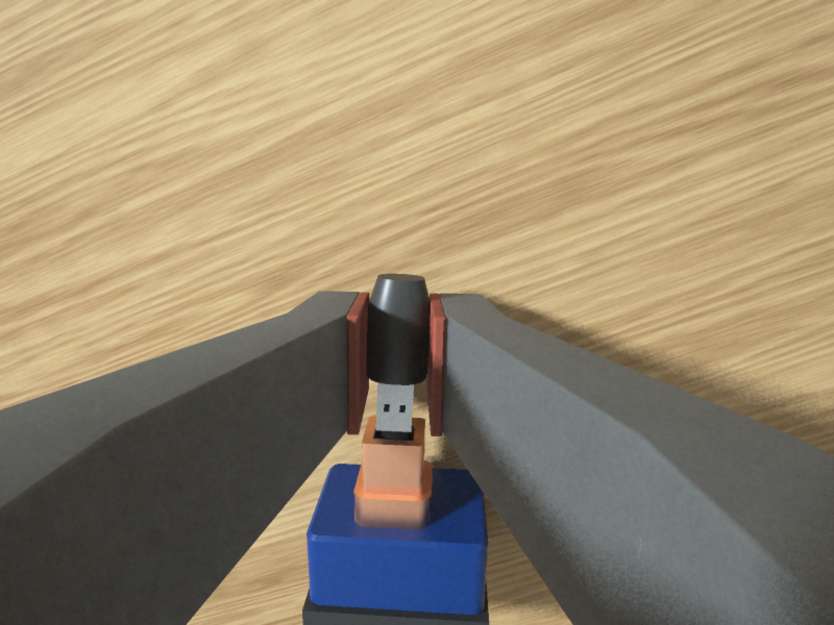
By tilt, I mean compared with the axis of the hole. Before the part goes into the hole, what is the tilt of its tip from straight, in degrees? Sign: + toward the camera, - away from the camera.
+5°
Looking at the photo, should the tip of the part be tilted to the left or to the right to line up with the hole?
To the right.
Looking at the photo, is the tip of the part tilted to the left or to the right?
To the left.
